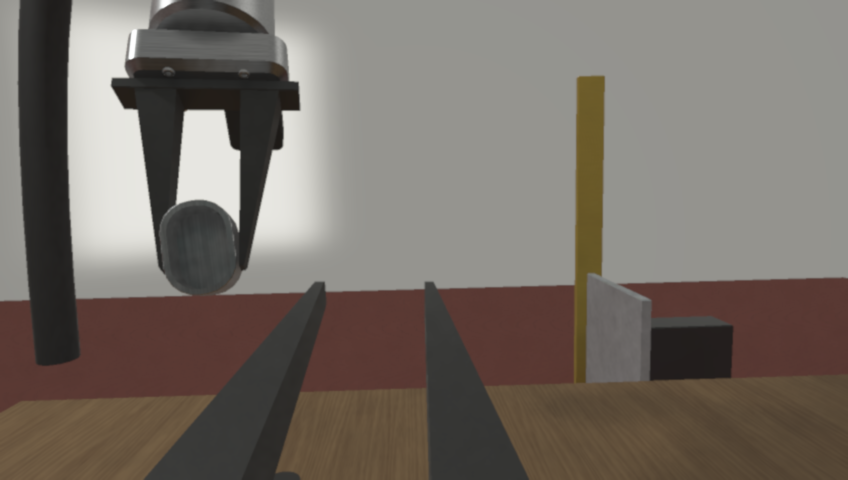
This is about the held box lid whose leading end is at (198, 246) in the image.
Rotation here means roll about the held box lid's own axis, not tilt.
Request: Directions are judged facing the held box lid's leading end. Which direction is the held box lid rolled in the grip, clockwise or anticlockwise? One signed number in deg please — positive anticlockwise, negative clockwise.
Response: +6

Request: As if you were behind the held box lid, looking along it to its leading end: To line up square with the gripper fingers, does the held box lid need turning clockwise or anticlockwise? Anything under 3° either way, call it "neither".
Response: anticlockwise

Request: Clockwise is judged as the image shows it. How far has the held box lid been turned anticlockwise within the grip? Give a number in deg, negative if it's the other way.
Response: +6

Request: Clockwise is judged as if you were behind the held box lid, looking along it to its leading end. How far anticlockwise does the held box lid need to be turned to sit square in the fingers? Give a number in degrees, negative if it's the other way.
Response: +6
